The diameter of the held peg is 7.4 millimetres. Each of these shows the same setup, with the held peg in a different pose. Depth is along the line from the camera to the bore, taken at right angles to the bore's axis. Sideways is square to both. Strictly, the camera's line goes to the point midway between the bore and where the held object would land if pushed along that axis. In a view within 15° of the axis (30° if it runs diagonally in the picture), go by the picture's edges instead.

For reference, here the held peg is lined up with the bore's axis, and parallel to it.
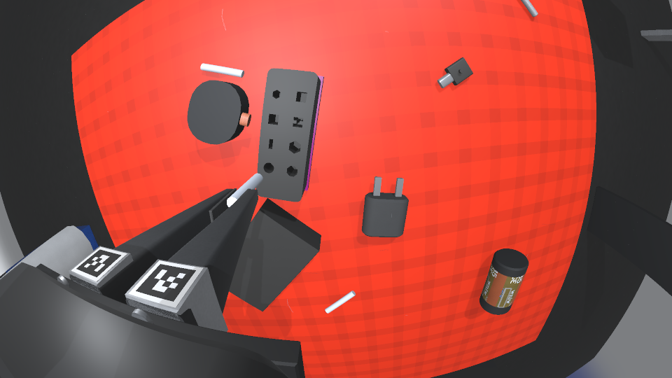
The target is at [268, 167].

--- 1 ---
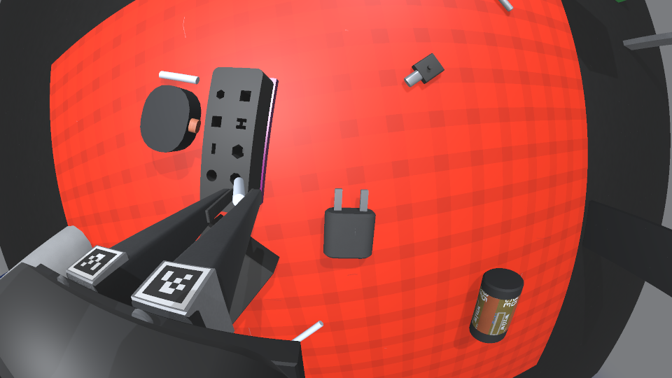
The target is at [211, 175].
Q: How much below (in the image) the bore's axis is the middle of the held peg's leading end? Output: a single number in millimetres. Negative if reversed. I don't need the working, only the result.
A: 12.4
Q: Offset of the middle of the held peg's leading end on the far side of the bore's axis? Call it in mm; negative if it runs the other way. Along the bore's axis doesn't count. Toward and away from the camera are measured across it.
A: -19.5
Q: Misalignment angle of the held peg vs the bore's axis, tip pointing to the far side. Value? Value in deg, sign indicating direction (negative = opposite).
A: 18
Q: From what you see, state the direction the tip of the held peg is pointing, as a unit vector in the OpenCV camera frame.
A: [-0.37, -0.23, 0.90]

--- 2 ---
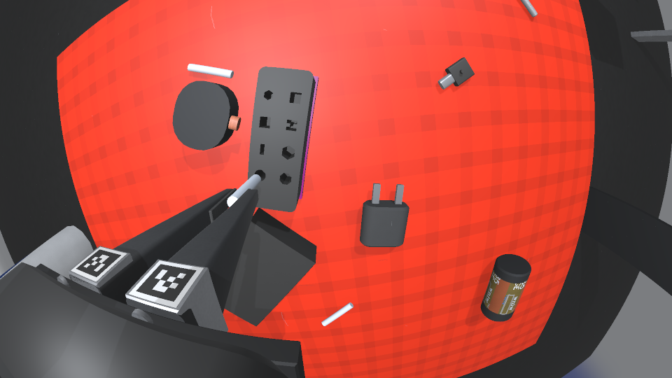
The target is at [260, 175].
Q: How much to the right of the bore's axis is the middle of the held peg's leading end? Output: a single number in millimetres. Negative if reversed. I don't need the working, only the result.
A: 0.0
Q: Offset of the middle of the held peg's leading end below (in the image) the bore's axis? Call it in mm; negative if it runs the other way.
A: -0.1
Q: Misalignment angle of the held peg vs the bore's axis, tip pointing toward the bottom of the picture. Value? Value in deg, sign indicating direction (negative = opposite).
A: 0
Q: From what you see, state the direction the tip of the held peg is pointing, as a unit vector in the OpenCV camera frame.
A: [-0.04, -0.30, 0.95]

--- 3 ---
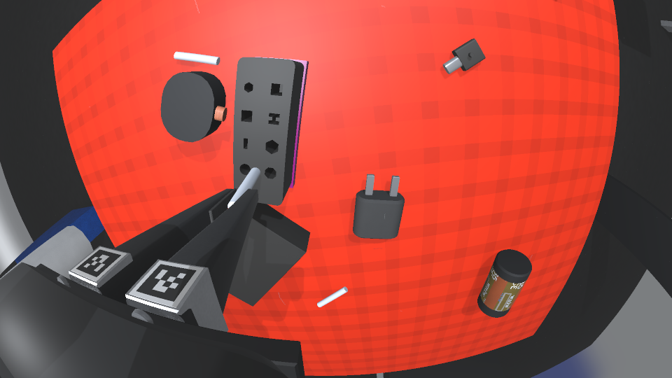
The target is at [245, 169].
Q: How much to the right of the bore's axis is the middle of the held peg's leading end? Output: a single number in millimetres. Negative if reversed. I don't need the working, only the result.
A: 10.6
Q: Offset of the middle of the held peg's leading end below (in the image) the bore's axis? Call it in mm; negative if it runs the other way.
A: -0.5
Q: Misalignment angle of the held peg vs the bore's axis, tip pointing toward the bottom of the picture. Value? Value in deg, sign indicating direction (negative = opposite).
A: -1
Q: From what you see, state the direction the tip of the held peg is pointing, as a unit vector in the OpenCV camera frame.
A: [-0.03, -0.46, 0.89]

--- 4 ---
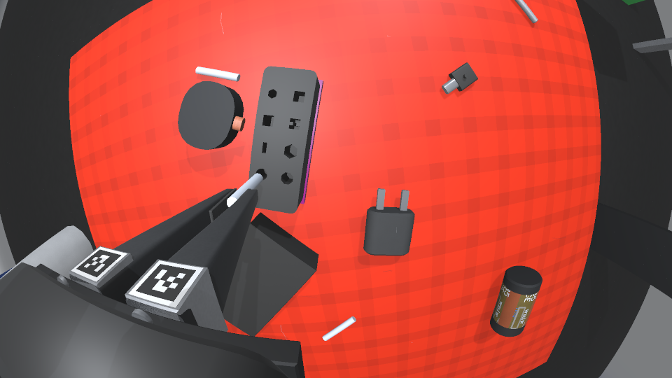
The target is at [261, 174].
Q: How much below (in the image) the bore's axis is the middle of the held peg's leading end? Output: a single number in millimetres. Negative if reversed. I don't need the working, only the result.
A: 1.2
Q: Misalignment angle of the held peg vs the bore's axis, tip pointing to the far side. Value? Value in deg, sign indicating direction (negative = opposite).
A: -3
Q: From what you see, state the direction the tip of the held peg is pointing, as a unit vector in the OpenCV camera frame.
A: [0.00, -0.32, 0.95]

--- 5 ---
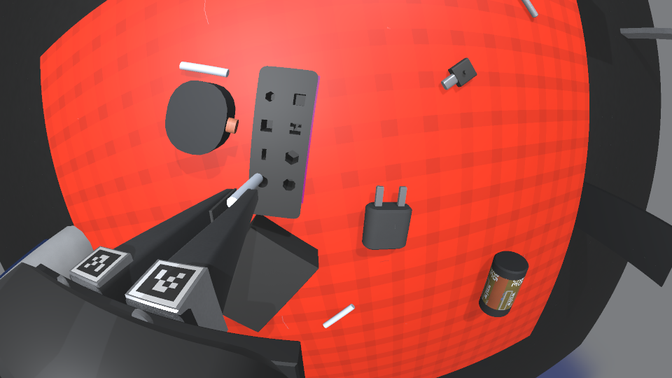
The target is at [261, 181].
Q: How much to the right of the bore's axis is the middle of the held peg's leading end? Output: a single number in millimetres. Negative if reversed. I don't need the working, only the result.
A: -2.4
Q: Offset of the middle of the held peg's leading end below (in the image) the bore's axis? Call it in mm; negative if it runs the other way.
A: -2.8
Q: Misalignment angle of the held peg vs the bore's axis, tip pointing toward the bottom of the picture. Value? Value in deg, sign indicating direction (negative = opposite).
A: 0
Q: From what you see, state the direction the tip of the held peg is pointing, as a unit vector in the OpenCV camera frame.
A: [0.00, -0.32, 0.95]

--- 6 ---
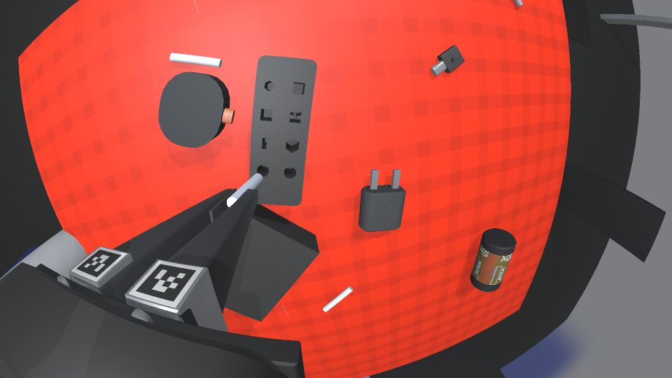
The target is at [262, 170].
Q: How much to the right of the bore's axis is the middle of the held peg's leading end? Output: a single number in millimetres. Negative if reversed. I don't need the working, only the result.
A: -1.7
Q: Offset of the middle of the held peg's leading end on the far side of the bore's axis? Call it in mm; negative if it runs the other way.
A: 5.2
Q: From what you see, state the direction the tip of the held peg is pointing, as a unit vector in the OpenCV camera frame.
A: [0.00, -0.32, 0.95]

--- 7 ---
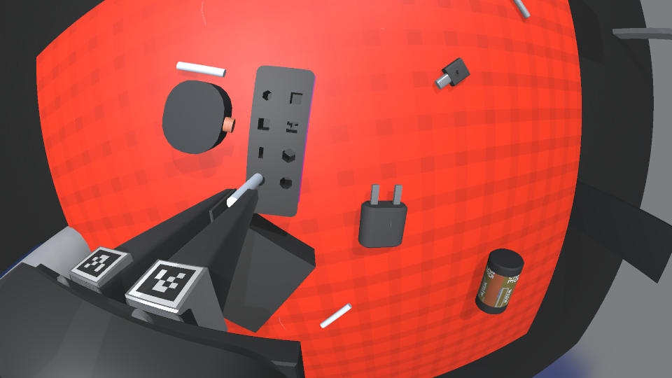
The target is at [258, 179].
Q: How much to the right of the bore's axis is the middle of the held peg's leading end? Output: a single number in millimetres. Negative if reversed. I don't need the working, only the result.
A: -0.1
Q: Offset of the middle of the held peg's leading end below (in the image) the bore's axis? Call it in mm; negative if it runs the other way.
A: -1.8
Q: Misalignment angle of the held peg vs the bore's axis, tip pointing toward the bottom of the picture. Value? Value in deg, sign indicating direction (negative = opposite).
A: 0
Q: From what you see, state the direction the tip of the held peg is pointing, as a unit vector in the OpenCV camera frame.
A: [0.00, -0.32, 0.95]
